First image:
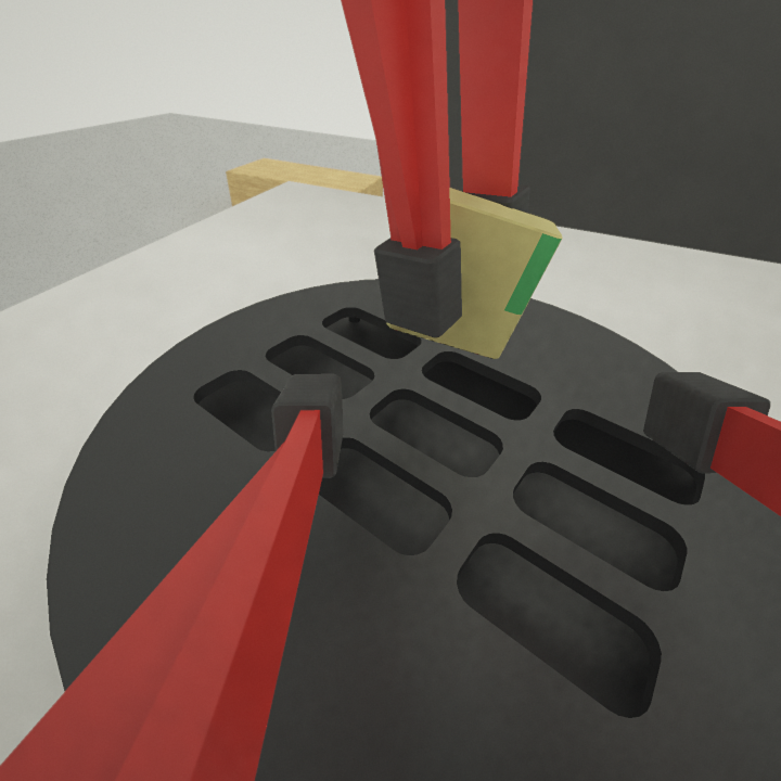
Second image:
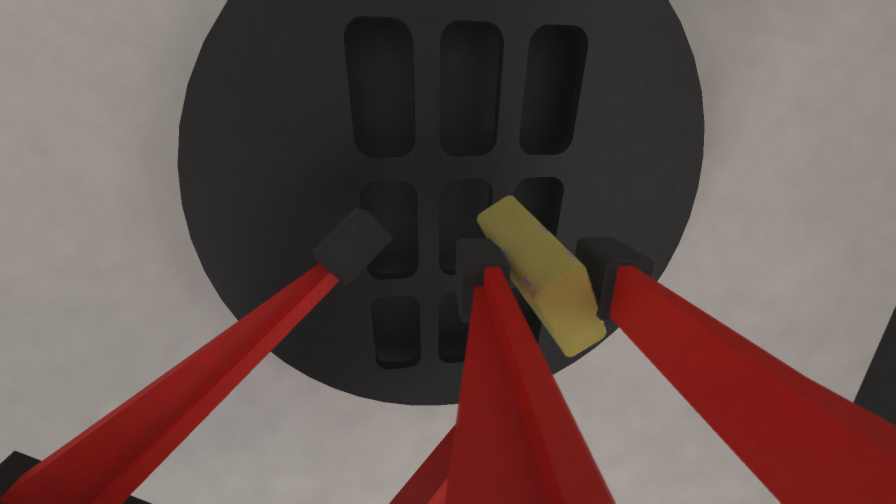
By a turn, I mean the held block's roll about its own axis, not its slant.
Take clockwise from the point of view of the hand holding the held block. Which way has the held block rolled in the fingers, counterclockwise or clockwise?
counterclockwise
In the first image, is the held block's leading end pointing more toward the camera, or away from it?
away
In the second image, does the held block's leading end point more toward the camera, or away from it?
away
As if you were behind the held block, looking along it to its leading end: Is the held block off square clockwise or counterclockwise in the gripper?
counterclockwise
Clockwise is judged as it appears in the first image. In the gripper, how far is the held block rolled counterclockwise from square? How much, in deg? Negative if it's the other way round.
29
